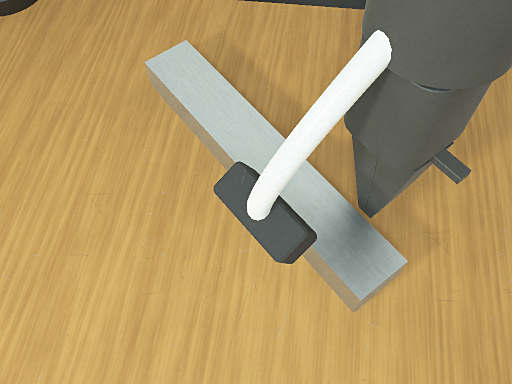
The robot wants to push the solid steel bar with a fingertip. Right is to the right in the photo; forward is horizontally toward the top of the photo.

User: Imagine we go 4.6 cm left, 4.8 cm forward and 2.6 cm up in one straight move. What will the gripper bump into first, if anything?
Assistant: Nothing
